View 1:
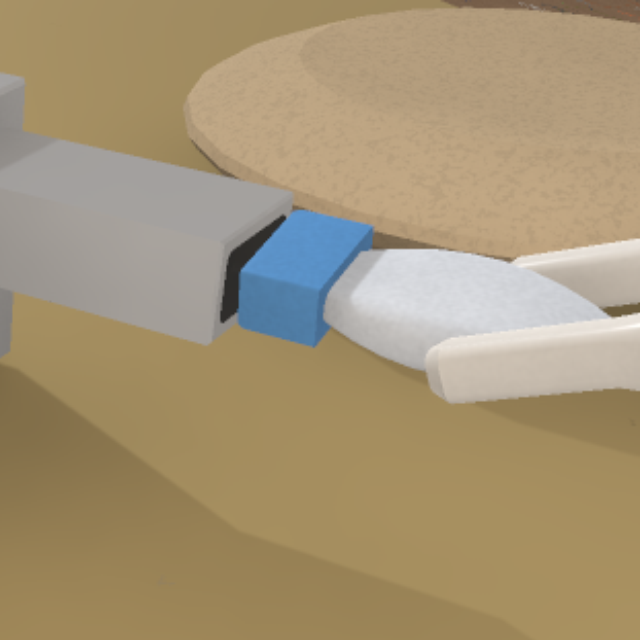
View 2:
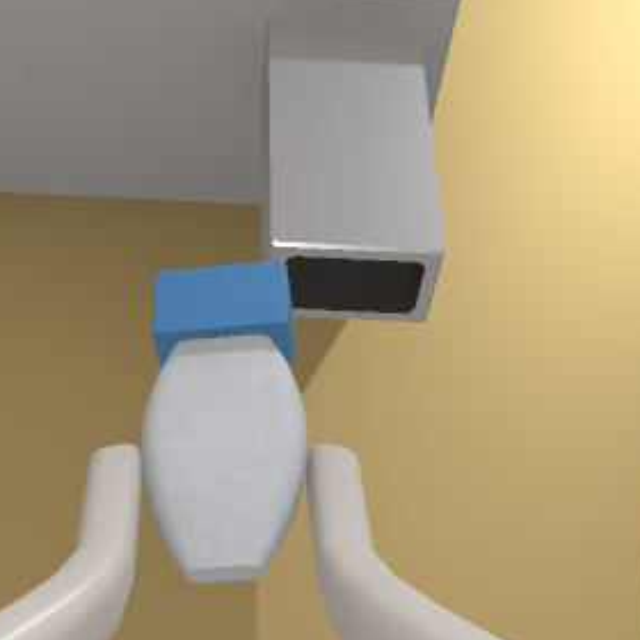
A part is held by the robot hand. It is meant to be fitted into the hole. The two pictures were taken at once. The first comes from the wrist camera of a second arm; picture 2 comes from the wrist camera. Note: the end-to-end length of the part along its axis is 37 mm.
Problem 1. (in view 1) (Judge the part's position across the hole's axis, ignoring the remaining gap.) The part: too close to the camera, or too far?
Too close

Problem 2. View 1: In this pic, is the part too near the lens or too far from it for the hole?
Too near

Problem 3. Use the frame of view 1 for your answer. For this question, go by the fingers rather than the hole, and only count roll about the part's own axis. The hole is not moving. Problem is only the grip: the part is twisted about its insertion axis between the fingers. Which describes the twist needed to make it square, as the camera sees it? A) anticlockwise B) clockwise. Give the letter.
B

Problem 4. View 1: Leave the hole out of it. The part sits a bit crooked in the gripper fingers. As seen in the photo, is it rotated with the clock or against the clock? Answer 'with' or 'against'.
against

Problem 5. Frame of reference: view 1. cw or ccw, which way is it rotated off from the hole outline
ccw

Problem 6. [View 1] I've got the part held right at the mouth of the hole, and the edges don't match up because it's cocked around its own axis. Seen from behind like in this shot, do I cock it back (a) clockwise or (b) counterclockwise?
a
